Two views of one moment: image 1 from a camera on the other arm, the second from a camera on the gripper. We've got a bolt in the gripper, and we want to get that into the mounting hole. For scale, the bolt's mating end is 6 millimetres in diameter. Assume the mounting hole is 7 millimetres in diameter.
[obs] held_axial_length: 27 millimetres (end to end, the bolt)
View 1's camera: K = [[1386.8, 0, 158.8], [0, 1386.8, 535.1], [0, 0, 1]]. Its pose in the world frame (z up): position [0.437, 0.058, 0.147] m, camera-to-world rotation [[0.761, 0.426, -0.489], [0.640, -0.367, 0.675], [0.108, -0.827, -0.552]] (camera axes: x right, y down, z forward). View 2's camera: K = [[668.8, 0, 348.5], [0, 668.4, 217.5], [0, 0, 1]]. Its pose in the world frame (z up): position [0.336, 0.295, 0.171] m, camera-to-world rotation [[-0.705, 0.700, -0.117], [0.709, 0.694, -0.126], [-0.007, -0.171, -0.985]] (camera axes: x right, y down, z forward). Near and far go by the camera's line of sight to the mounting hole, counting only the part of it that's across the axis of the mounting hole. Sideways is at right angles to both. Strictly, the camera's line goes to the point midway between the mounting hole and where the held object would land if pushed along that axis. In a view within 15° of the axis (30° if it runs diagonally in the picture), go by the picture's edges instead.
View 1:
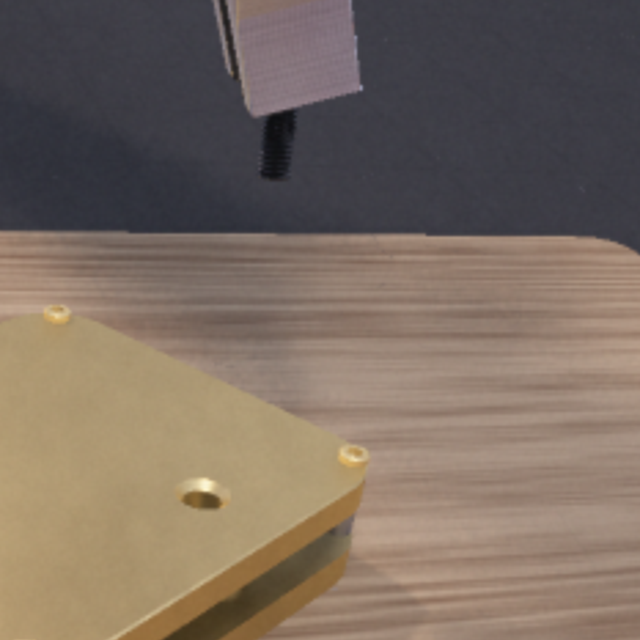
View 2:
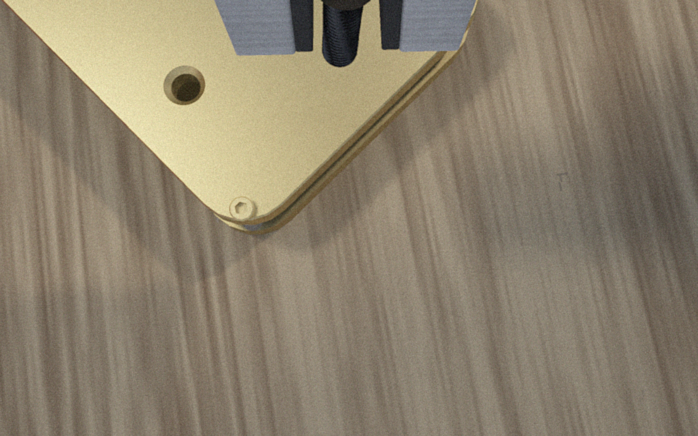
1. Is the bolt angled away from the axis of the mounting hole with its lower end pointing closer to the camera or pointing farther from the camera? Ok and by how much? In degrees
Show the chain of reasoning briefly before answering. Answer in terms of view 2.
Lower end at (339, 51)
10 mm back along its center line: (341, 22)
If it were straight, that would be at (338, 24)
The difference has a component of 0.5 px farther from the camera
At about 6.23 px/mm, that's 0.5 / 6.23 = 0.1 mm
Its top leans asin(0.1 / 10) = 1° that way, so its lower end points closer to the camera
Answer: 1° closer
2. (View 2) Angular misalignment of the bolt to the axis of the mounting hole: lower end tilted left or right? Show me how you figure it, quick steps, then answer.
Lower end at (339, 51)
10 mm back along its center line: (341, 22)
If it were straight, that would be at (338, 24)
The difference has a component of 4.1 px right
At about 6.57 px/mm, that's 4.1 / 6.57 = 0.6 mm
Its top leans asin(0.6 / 10) = 3° that way, so its lower end points left
Answer: Left
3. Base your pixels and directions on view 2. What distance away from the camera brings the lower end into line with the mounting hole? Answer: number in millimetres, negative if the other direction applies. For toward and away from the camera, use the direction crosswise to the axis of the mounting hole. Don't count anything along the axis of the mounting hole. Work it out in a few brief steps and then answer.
View 2: lower end at (339, 51), mounting hole at (184, 85)
View 1: lower end at (273, 176), mounting hole at (203, 494)
Let g be the gap along the axis, d the offset away from view 2's camera, and s the offset to the right in view 2
s ≈ 30.4 mm
In view 2 it looks -8.8 mm out along the axis: 0.43 g + 0.88 d - 0.2 s = -8.8
In view 1 it looks 57.7 mm out along the axis: 0.85 g - 0.28 d + 0.44 s = 57.7
Solving: g = 44.0 mm, d = -24.6 mm
Answer: +24.6
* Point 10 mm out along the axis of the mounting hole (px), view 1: (210, 444)
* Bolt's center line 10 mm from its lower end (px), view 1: (279, 120)
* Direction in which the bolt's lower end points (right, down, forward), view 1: [-0.07, 0.86, 0.51]
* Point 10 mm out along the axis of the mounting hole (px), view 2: (172, 68)
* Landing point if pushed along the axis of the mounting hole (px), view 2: (343, 131)
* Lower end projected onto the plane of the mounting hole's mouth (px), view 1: (238, 394)
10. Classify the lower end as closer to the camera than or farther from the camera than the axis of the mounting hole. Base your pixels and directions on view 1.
Farther
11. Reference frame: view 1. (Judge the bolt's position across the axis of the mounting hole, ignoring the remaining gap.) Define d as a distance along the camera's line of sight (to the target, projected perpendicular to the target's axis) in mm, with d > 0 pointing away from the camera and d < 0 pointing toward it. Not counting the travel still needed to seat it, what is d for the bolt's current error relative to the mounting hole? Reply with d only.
38.7
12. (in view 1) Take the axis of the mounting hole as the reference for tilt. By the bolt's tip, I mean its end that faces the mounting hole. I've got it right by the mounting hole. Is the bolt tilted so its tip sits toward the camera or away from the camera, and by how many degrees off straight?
Tip toward the camera, 3°
